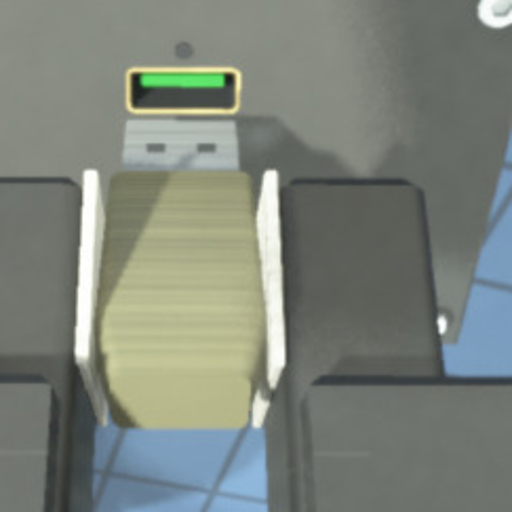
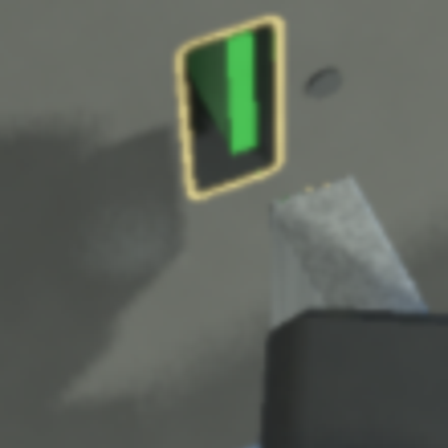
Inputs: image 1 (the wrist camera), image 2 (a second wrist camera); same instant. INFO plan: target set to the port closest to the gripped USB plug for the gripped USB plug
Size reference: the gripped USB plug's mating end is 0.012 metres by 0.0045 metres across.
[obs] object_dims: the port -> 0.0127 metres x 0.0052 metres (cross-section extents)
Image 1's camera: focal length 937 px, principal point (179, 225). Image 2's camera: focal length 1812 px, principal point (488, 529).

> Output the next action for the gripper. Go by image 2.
It's lined up and straight, so push it straight in.

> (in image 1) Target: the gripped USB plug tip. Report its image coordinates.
(181, 136)

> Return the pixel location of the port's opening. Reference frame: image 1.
(182, 90)

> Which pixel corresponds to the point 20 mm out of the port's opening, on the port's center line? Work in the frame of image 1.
(182, 188)

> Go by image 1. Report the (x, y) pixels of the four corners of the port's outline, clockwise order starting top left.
(129, 71), (237, 71), (235, 109), (130, 109)

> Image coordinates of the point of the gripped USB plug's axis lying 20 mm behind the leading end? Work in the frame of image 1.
(180, 251)

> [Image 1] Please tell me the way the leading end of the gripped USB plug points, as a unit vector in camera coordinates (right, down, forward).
[0.00, -0.61, 0.79]

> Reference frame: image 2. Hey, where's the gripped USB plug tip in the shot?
(308, 254)

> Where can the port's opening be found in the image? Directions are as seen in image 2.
(232, 111)

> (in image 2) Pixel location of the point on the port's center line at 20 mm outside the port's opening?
(395, 410)

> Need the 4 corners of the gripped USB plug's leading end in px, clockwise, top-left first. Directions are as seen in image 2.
(267, 201), (351, 171), (344, 301), (269, 329)

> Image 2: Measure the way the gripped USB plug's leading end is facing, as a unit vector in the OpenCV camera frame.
[-0.45, -0.83, 0.33]

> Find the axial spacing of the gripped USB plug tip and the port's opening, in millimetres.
10.0

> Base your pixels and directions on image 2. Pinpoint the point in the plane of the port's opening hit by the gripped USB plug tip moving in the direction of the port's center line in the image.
(230, 110)

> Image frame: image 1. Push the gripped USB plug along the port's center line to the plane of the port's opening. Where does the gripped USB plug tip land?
(181, 91)
